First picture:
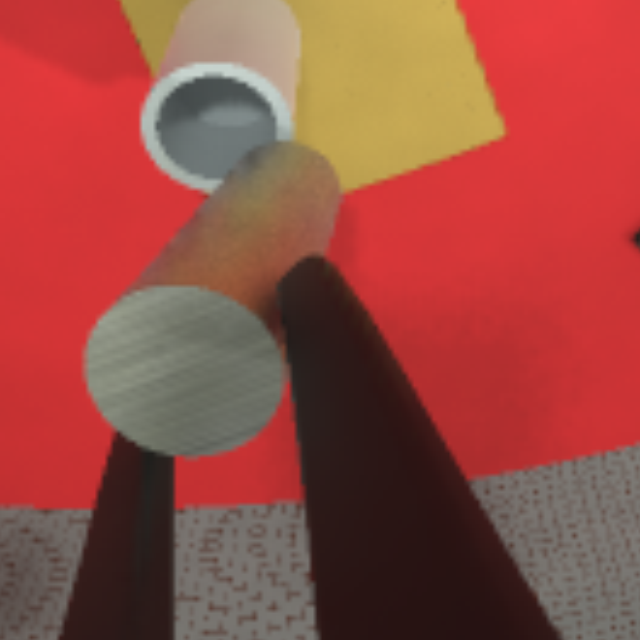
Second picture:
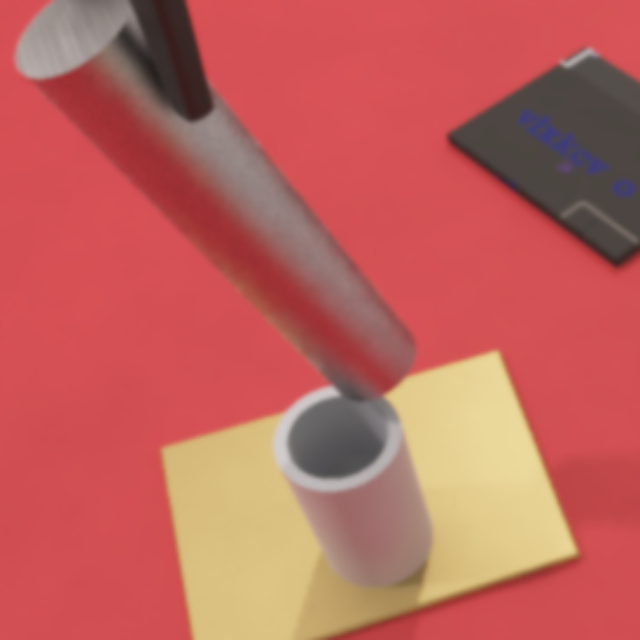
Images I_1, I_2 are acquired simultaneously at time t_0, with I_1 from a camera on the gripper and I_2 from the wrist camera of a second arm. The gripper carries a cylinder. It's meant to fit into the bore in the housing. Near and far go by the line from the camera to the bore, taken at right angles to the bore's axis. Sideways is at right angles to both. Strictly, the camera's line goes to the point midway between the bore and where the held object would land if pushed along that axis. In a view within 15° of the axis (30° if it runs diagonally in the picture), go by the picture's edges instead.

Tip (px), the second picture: [374, 360]
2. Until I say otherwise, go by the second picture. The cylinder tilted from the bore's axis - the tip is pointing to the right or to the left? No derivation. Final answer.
Right
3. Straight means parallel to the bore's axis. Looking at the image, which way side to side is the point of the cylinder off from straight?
Right
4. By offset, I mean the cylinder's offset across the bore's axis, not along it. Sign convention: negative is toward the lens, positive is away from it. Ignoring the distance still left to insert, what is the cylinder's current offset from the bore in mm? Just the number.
9.3
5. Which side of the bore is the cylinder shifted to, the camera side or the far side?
The far side, 9.3 mm.
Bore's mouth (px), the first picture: [216, 129]
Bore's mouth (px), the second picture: [337, 436]
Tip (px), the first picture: [283, 195]
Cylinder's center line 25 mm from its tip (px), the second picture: [318, 299]
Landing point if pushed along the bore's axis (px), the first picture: [286, 168]
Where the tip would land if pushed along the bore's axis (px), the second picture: [383, 389]
